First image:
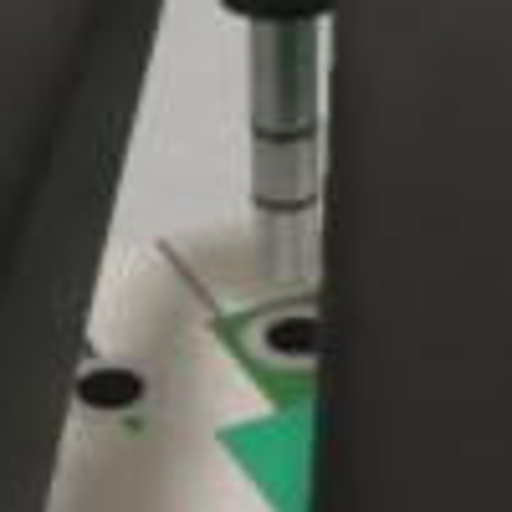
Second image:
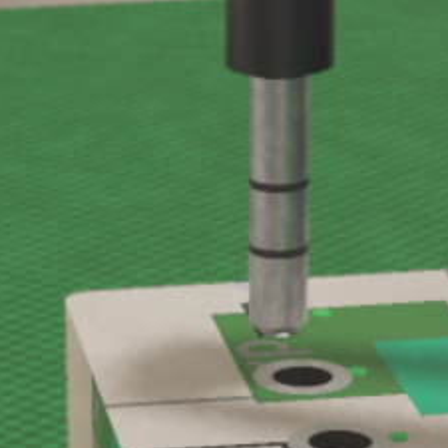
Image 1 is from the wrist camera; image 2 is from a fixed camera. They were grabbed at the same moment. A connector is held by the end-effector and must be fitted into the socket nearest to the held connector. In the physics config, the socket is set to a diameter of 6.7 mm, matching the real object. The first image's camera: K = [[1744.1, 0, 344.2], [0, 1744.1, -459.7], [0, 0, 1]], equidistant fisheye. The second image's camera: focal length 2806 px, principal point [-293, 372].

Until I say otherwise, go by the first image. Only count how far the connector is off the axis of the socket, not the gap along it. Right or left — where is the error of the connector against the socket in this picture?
Left

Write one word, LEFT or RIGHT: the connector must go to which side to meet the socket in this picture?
RIGHT

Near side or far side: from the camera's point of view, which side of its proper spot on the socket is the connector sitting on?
Far side
